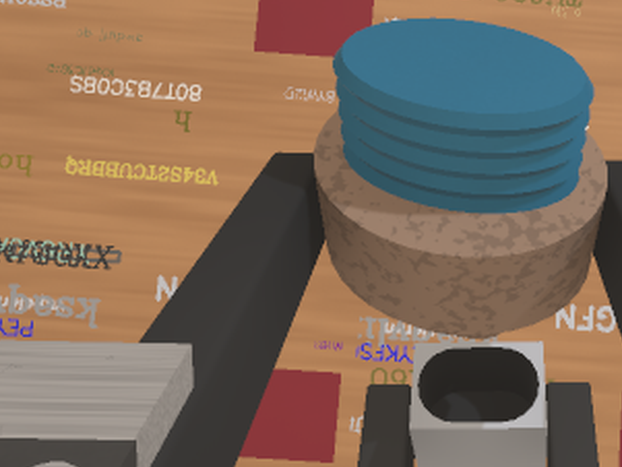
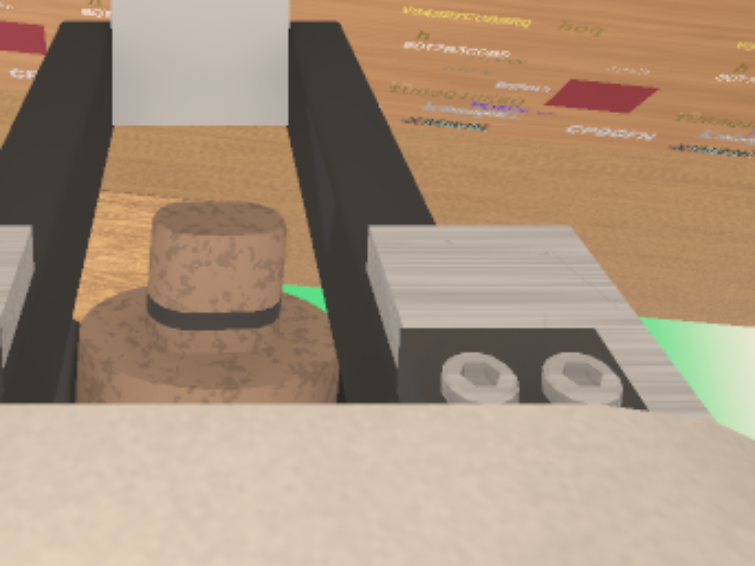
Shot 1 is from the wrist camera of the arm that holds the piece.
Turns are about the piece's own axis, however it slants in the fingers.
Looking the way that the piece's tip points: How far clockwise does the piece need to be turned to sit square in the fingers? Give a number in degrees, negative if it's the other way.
-10
